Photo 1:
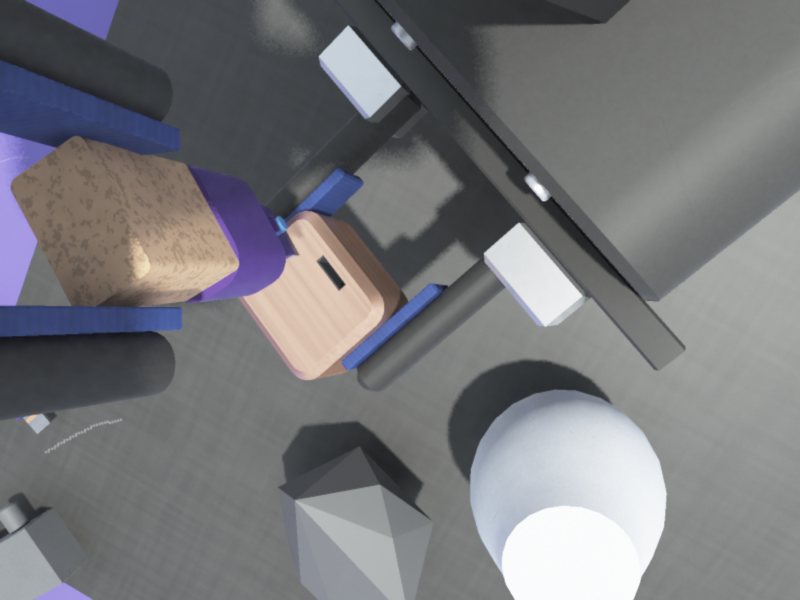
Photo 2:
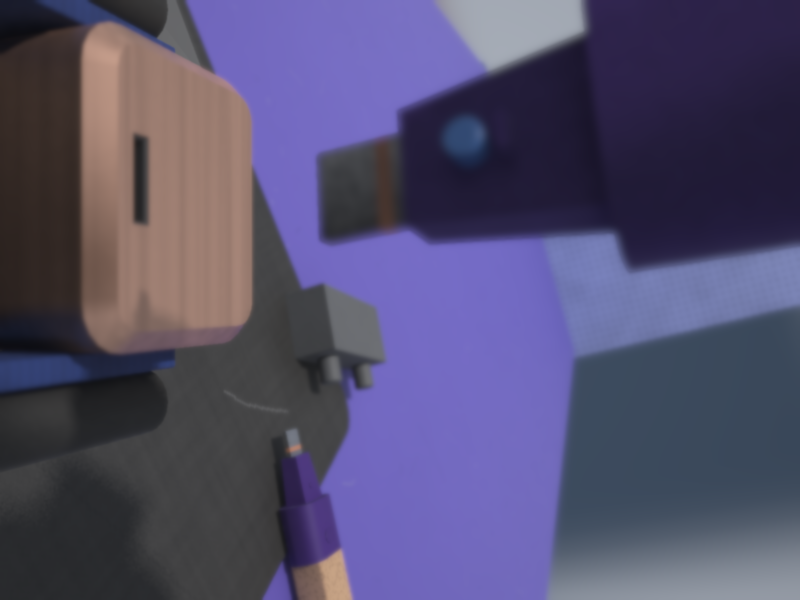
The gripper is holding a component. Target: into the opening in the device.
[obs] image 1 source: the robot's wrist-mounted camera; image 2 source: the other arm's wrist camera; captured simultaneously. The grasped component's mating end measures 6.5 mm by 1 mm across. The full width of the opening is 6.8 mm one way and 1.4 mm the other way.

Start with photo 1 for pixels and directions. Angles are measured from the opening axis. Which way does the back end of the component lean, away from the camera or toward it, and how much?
Toward the camera, 8 degrees.
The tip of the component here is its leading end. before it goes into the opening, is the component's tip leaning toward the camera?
no
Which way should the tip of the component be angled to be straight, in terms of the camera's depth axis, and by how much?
Toward the camera, 8°
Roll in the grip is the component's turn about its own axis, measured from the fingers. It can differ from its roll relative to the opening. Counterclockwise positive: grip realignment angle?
-28°
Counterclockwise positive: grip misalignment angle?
+28°
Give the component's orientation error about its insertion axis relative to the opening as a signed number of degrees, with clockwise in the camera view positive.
11°
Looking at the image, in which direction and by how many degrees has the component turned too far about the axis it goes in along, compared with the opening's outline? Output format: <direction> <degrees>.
clockwise 11
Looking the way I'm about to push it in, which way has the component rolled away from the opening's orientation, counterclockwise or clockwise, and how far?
Clockwise, 11°.
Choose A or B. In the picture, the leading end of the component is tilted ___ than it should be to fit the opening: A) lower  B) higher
B
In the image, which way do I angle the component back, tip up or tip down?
Tip down
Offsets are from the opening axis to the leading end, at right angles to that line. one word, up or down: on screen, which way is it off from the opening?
up
